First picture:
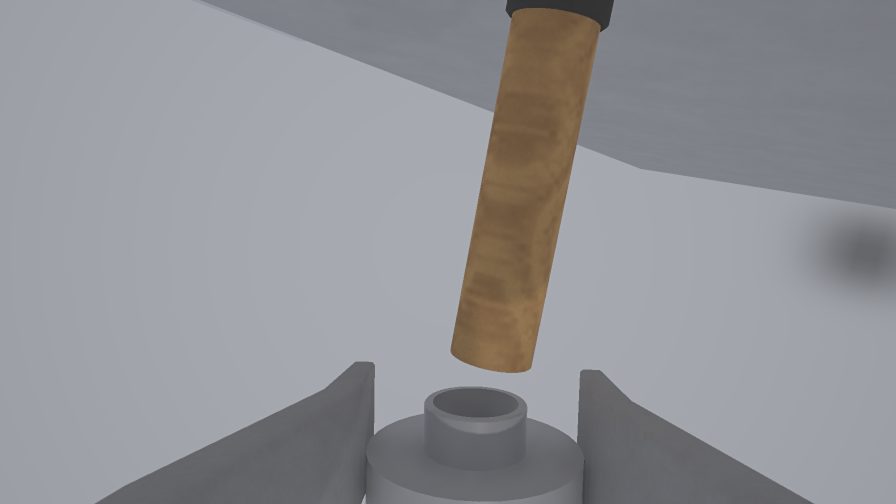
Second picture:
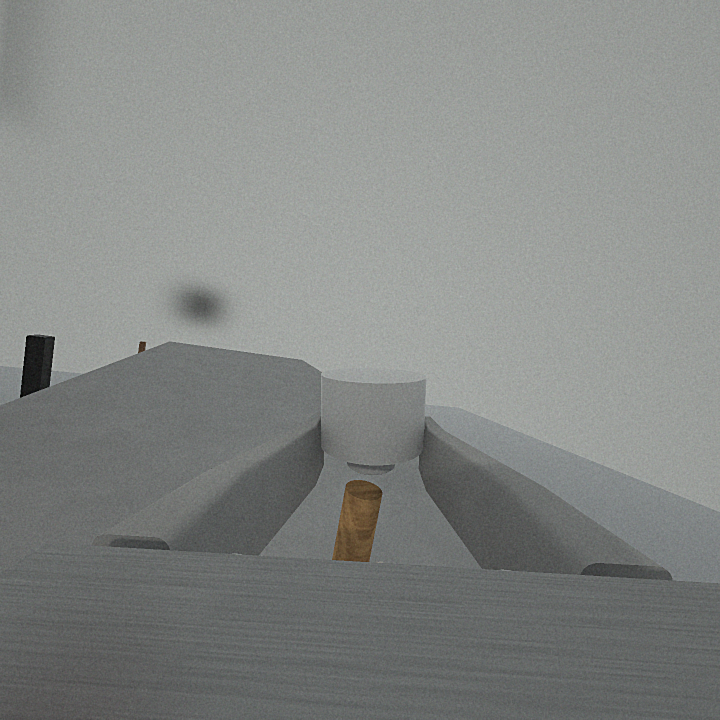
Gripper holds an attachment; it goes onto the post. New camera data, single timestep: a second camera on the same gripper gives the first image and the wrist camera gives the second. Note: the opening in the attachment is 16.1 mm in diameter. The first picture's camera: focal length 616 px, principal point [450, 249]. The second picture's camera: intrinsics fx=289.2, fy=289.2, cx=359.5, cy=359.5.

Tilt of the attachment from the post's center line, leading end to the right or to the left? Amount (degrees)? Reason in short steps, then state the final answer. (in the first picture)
Leading end at [475, 401]
10 mm back along its center line: [474, 453]
If it were straight, that would be at [466, 451]
The difference has a component of 8.4 px to the right
At about 5.3 px/mm, that's 8.4 / 5.3 = 1.6 mm
Its back end leans asin(1.6 / 10) = 9° that way, so its leading end points to the left
Answer: 9° left

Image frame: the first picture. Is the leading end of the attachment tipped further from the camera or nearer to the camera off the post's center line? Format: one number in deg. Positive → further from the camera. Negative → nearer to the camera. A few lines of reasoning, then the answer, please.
Leading end at [475, 401]
10 mm back along its center line: [474, 453]
If it were straight, that would be at [466, 451]
The difference has a component of 0.6 px nearer to the camera
At about 2.36 px/mm, that's 0.6 / 2.36 = 0.3 mm
Its back end leans asin(0.3 / 10) = 2° that way, so its leading end points further from the camera
Answer: +2

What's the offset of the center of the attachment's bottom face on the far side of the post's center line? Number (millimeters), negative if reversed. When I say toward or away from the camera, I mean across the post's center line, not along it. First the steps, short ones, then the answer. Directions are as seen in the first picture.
The first picture: leading end at [475, 401], post at [490, 357]
The second picture: leading end at [371, 463], post at [364, 489]
Let g be the gap along the axis, d the offset away from the first picture's camera, and s the offset to the right in the first picture
s ≈ -1.2 mm
In the first picture it looks 8.6 mm out along the axis: 0.96 g - 0.29 d = 8.6
In the second picture it looks 9.9 mm out along the axis: 0.89 g + 0.46 d - 0.06 s = 9.9
Solving: g = 9.7 mm, d = 2.5 mm
Answer: +2.5

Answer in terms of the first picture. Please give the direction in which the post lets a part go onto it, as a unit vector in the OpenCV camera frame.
[0.18, -0.98, -0.13]

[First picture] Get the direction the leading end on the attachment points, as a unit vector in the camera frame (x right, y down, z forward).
[0.02, -1.00, -0.09]

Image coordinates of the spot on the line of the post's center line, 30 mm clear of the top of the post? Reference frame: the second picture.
[377, 416]

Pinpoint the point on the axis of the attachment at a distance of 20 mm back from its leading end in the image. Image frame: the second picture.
[372, 415]

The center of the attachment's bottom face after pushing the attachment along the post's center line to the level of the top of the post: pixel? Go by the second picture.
[366, 486]

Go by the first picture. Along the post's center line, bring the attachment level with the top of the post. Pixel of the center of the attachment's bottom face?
[485, 352]
